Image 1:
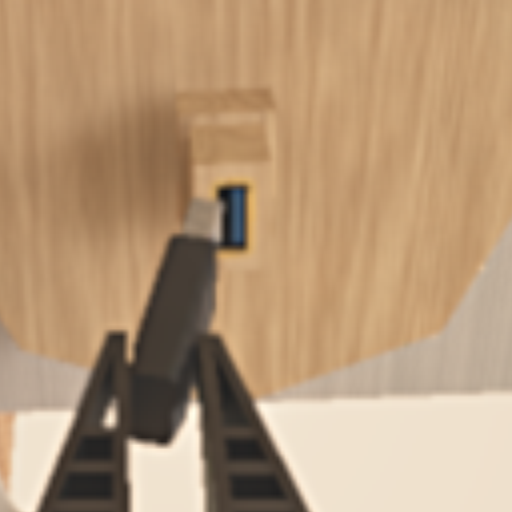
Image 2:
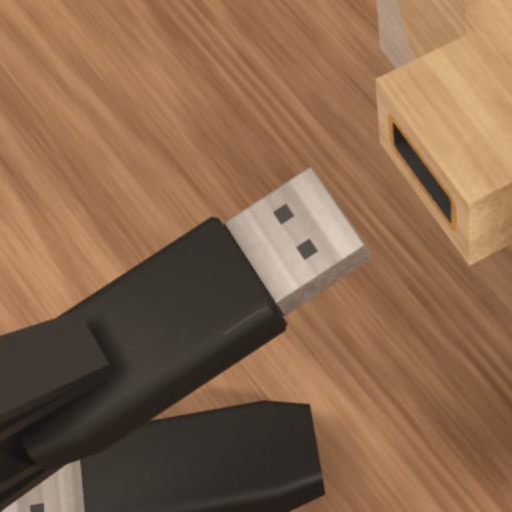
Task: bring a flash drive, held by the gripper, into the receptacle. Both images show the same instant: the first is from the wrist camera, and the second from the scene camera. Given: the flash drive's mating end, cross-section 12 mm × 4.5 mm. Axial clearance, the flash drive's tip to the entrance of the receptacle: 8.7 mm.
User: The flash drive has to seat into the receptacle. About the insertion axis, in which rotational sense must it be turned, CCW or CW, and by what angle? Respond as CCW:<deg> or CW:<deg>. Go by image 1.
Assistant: CCW:4
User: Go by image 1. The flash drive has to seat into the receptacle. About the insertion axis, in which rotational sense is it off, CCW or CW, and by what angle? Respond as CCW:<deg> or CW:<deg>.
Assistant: CW:4
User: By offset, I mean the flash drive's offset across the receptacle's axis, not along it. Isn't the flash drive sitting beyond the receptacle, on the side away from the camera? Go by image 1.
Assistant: No
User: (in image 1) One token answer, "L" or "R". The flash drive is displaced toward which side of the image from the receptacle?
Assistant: L
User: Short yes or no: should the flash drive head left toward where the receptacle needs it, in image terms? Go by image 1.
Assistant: No
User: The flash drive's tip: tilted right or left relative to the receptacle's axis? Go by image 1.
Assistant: right
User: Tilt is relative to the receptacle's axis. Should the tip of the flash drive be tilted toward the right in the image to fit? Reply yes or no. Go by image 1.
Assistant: no
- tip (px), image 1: (205, 232)
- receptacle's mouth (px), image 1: (232, 218)
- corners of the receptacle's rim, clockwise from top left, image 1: (216, 184), (249, 183), (248, 251), (217, 252)
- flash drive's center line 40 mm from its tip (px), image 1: (155, 397)
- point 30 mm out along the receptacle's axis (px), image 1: (248, 330)
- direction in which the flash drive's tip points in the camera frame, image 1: [0.21, -0.59, 0.78]
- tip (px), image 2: (342, 211)
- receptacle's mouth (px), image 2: (422, 172)
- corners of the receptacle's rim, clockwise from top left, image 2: (392, 120), (451, 199), (451, 225), (394, 146)
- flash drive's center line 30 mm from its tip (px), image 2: (116, 359)
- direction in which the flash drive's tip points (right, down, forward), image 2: [0.83, -0.54, 0.10]
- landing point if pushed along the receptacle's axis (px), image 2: (409, 177)
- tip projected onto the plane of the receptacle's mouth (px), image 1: (201, 202)
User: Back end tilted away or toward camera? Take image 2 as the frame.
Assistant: away
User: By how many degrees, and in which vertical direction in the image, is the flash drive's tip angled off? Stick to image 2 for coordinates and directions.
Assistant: 6° up
